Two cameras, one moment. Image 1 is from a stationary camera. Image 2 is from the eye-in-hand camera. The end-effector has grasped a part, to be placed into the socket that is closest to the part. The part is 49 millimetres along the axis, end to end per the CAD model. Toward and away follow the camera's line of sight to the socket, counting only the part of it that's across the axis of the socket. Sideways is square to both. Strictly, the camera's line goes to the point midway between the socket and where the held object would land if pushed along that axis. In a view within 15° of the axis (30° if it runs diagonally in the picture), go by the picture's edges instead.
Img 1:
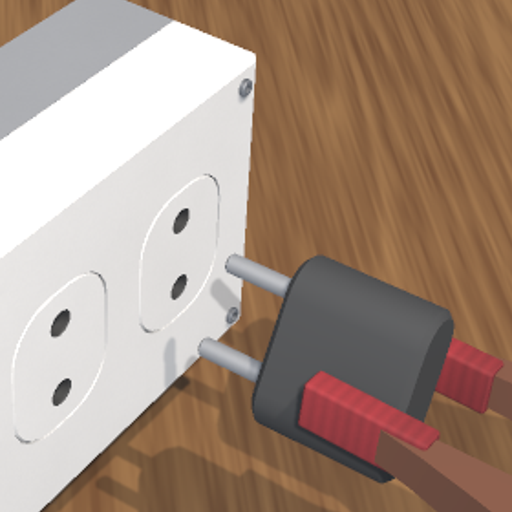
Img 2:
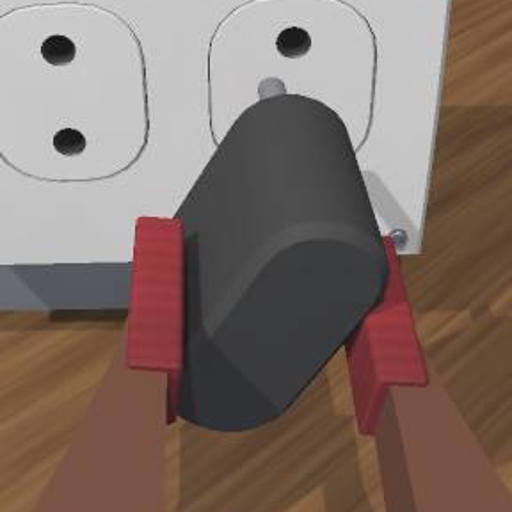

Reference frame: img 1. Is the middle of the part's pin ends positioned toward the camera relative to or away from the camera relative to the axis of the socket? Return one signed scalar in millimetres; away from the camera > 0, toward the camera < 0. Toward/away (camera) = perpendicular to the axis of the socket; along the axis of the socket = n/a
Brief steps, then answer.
Img 1: tip at x=215, y=303, socket at x=180, y=254
Img 2: tip at x=241, y=133, socket at x=292, y=90
Let g be the gap along the axis, d the offset away from img 1's camera, and s the offset downward in img 1
s ≈ 6.0 mm
In img 1 it looks 11.4 mm out along the axis: 0.9 g + 0.44 d = 11.4
In img 2 it looks -9.4 mm across the axis (right is positive): 0.54 d - 0.84 s = -9.4
Solving: g = 16.6 mm, d = -8.1 mm
So: -8.1

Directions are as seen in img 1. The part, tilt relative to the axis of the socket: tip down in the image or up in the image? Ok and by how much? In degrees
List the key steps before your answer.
Tip at x=215, y=303
30 mm back along its center line: x=338, y=361
If it were straight, that would be at x=336, y=364
The difference has a component of 4.5 px up in the image
At about 4.97 px/mm, that's 4.5 / 4.97 = 0.9 mm
Its back end leans asin(0.9 / 30) = 2° that way, so its tip points down in the image
So: Down, 2°

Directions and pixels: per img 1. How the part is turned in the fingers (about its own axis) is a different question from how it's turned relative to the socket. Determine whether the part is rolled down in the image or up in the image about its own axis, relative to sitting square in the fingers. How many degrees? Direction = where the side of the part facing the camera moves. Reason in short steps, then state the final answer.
Across its tip, its midline runs from x=199, y=354 to x=232, y=252
Square in the fingers, that would run from x=210, y=348 to x=221, y=258
So it's rolled about 22° up in the image
So: Up, 22°

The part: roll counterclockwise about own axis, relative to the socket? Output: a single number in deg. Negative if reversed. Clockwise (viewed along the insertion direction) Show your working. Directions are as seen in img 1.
Across its tip, its midline runs from x=199, y=354 to x=232, y=252
Matched to the socket, that would run from x=213, y=344 to x=217, y=262
So it's rolled about 30° clockwise
So: -30

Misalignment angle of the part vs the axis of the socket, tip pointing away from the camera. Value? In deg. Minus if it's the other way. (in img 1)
-1
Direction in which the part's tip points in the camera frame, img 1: [-0.85, -0.32, 0.43]
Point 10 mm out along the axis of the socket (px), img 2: x=297, y=119
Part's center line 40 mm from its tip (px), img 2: x=266, y=296
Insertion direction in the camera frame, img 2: [0.02, -0.61, 0.79]
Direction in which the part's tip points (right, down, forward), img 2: [-0.02, -0.61, 0.79]
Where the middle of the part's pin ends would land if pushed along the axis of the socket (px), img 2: x=236, y=83
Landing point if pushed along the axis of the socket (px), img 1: x=153, y=272

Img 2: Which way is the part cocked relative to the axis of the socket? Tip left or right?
Left

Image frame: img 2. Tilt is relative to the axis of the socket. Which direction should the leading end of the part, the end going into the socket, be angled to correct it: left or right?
right
